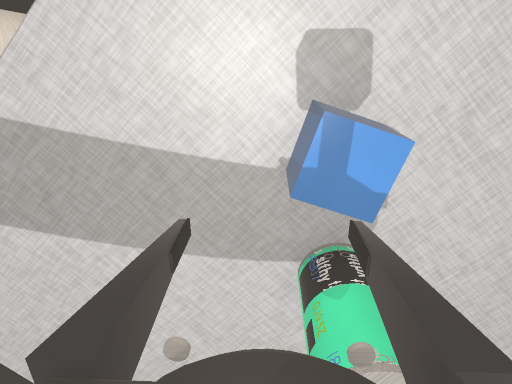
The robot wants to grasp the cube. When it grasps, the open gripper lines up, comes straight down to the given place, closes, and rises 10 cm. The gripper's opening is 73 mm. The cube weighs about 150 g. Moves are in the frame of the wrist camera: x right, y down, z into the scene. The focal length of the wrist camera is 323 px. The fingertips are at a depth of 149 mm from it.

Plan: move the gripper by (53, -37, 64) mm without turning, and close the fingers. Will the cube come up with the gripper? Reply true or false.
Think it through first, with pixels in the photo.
Open fingertips: (289, 160) and (401, 161)
Their height above the table: 31 mm
Way in: clear.
The fingers overlap it by 24 mm from their tips.
Width at the pads: 60 mm
Once gripped, the pads press on it about 15° from head-on.
Weight: about 150 g
Center of mass: (340, 157), 2 mm horizontally from the middle of where it's gripped
The pads can hold that.
Answer: true

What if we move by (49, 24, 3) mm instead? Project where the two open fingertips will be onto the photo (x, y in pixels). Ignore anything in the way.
(294, 276) and (452, 279)

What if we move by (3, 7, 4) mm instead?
(198, 239) and (352, 242)

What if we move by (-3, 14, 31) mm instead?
(196, 244) and (327, 246)
